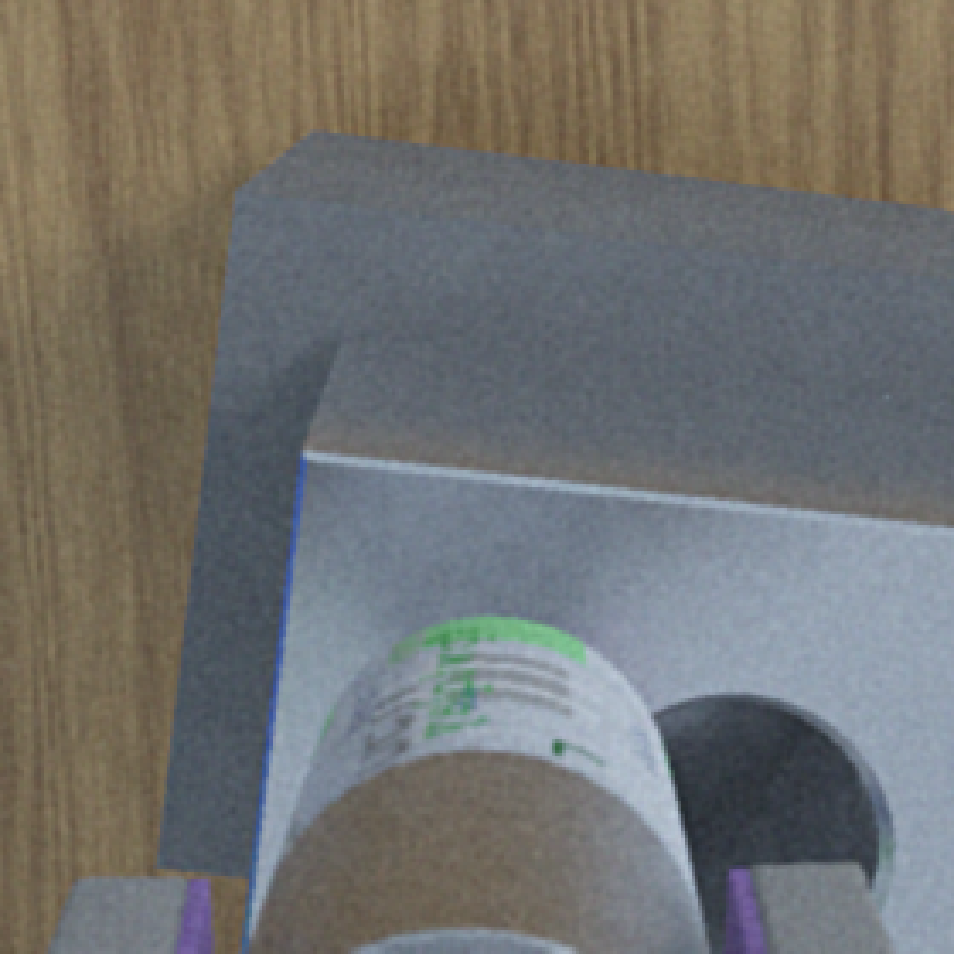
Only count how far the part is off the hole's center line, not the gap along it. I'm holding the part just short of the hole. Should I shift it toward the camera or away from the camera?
I should shift it away from the camera.
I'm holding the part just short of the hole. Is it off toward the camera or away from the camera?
It's off toward the camera.
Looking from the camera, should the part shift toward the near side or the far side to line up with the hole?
Far side
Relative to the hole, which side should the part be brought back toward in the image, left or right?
Right
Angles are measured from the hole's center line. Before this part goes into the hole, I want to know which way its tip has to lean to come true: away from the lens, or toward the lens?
Toward the lens
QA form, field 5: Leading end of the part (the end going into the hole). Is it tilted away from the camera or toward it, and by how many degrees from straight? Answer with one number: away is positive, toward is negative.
4°
